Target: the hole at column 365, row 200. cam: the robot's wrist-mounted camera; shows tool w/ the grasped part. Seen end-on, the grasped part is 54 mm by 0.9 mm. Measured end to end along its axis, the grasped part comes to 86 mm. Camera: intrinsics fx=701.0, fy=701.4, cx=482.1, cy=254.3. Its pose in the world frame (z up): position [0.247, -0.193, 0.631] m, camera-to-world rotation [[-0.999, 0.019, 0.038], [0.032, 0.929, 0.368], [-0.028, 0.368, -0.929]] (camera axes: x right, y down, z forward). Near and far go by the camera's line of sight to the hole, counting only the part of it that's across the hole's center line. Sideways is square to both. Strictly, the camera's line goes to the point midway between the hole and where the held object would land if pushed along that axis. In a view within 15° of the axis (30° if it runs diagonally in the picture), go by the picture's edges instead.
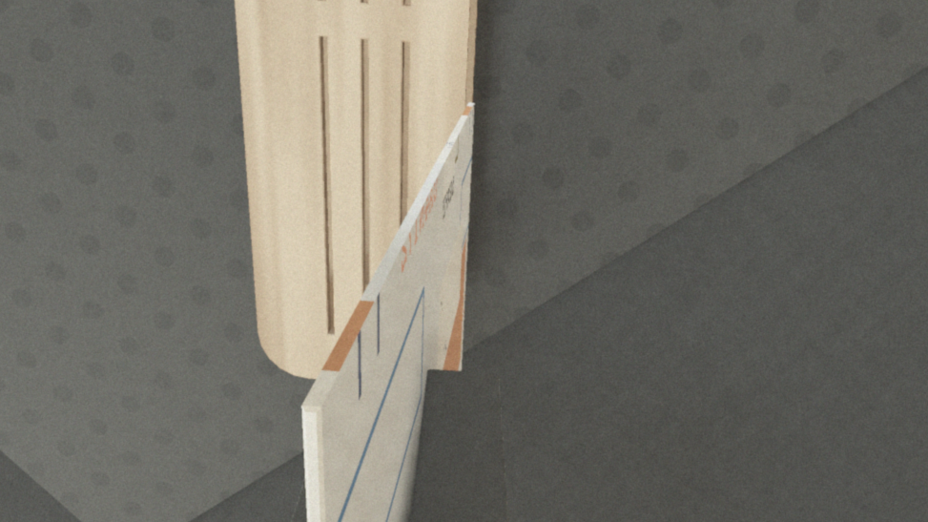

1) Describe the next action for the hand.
Tilt the grasped part's back end 2° right, pivoting on its tip. Move the grasped part 20 mm left and 3 mm towards the camera. Then push it straight in.

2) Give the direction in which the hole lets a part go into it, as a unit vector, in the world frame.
[0.00, 0.00, -1.00]

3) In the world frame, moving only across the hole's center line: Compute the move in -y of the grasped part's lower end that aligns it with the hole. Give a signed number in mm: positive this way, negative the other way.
10

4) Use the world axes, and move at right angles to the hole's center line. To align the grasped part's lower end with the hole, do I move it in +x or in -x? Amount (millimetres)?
17 mm +x

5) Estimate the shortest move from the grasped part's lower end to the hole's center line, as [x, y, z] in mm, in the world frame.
[17.2, -9.6, 0.0]

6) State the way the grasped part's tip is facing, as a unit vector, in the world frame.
[-0.04, 0.01, -1.00]
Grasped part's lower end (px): x=464, y=259
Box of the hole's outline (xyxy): [361, 46, 369, 332]
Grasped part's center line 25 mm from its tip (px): x=447, y=325
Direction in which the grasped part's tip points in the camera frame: [0.07, -0.36, 0.93]
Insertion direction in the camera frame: [0.03, -0.37, 0.93]

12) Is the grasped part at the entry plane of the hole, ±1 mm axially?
No
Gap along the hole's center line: 5 mm
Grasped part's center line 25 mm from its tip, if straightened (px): x=454, y=327
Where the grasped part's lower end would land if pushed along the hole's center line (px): x=465, y=249
